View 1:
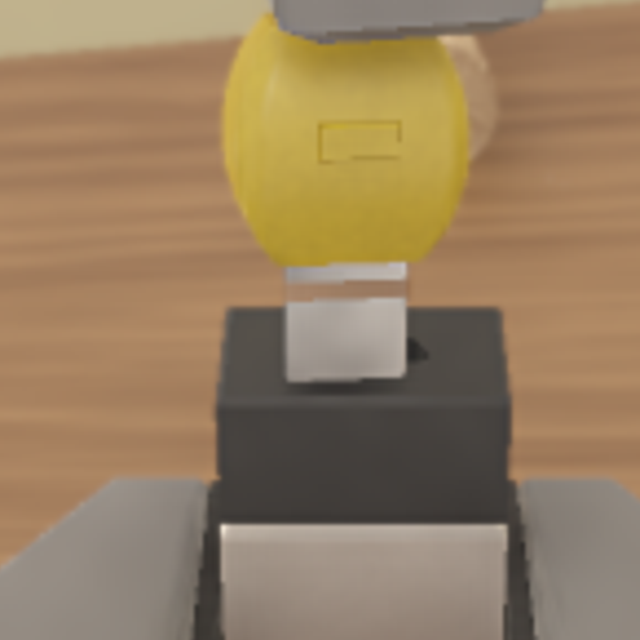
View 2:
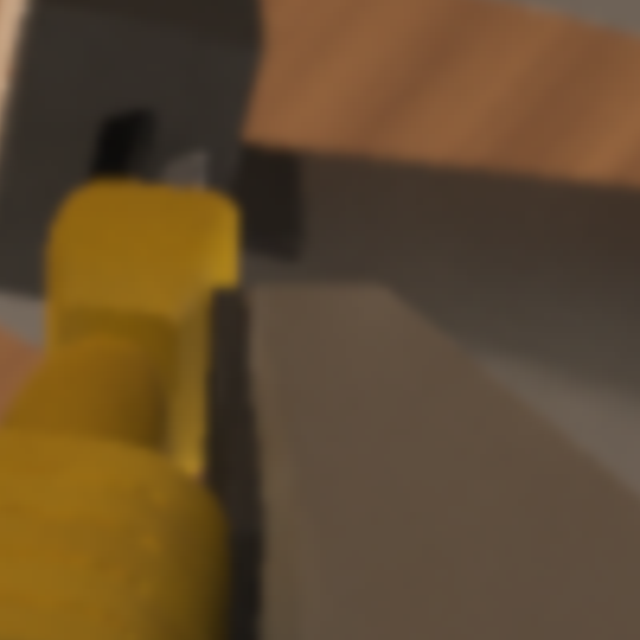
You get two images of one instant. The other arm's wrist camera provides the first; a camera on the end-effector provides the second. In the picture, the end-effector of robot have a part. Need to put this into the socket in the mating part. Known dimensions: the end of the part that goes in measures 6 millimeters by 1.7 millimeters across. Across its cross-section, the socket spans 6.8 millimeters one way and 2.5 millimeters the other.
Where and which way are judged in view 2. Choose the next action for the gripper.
Tilt the part's back end 11° to the right and 3° further from the camera, pivoting on its tip. Roll it 10° clockwise, as seen from its back end. Shift the part 2.9 mm to the left and 1.8 mm nearer to the camera. Then slide it straight in.
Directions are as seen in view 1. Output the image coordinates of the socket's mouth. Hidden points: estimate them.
[363, 349]
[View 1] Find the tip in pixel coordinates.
[343, 374]
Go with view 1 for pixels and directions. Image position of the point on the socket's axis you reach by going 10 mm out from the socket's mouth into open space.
[363, 165]
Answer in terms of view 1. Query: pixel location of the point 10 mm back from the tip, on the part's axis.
[344, 172]
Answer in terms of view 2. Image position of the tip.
[185, 209]
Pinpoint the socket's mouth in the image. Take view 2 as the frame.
[117, 173]
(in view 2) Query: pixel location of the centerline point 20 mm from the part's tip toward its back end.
[103, 424]
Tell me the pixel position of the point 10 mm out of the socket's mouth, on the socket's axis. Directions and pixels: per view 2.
[121, 284]
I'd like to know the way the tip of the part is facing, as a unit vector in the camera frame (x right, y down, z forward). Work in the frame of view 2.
[0.23, -0.46, 0.86]
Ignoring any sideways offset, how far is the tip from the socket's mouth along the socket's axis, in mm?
0.4 mm
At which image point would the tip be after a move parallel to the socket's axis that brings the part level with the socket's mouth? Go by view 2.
[185, 205]
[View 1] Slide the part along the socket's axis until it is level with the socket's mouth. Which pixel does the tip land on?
[343, 381]
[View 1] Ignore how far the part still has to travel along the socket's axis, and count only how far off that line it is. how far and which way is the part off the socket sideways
1.0 mm left
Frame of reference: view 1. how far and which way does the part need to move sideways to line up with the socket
1.0 mm right
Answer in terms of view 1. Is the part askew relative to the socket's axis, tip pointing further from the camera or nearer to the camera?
Nearer
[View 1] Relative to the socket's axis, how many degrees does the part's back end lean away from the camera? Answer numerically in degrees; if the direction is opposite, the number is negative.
11
